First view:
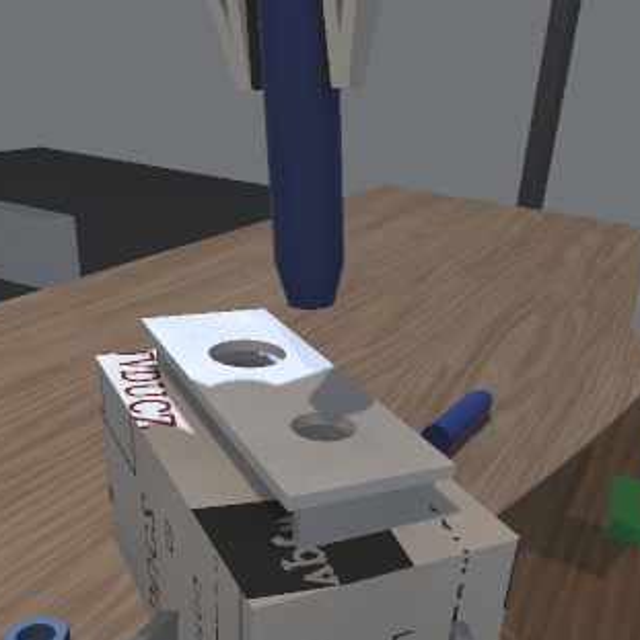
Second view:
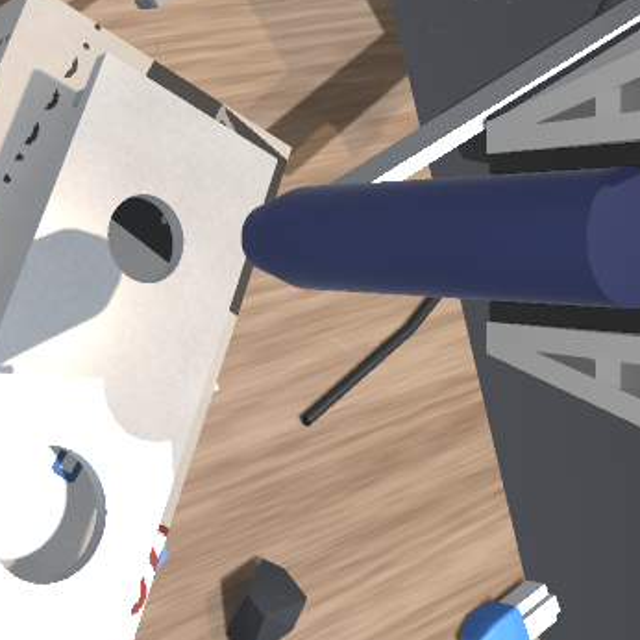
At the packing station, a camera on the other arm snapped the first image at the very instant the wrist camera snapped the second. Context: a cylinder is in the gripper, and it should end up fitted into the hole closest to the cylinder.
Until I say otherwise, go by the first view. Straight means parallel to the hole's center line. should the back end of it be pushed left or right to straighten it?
right
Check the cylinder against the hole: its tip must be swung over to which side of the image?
Left
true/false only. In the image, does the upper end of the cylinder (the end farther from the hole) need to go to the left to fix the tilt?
false
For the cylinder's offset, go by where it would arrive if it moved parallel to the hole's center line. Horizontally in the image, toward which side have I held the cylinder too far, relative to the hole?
The left.
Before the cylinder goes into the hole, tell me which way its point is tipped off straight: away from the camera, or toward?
Toward
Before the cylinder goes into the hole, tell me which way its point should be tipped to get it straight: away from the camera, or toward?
Away
